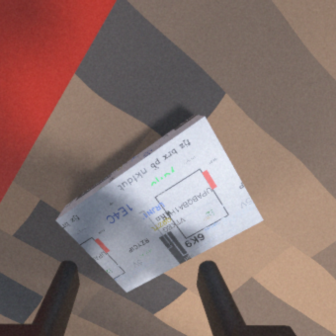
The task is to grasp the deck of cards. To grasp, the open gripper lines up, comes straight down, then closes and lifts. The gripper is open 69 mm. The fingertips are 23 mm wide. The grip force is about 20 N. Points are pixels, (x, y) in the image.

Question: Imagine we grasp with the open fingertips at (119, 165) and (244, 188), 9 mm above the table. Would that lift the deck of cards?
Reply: No
